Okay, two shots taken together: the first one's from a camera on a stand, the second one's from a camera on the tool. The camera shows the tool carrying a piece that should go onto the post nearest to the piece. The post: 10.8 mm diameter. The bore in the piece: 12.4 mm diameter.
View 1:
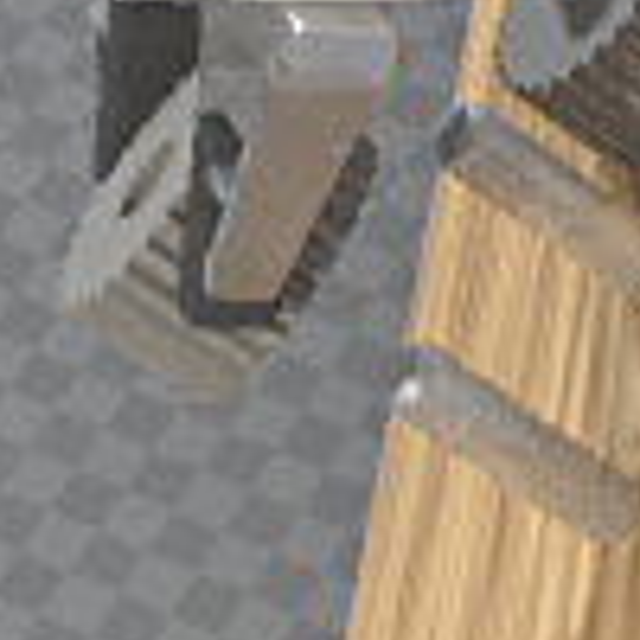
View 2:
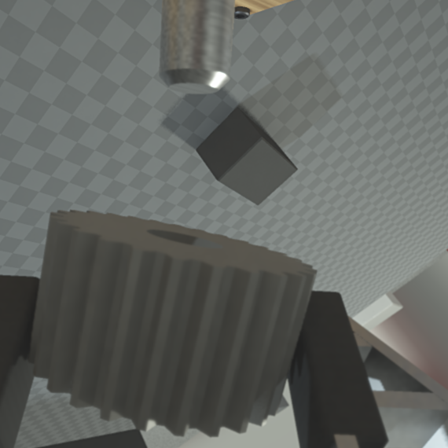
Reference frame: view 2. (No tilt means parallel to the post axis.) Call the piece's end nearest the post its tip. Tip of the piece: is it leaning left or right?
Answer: Right.

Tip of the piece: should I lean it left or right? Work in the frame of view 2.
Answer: Left.

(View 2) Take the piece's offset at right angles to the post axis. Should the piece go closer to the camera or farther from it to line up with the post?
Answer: Farther
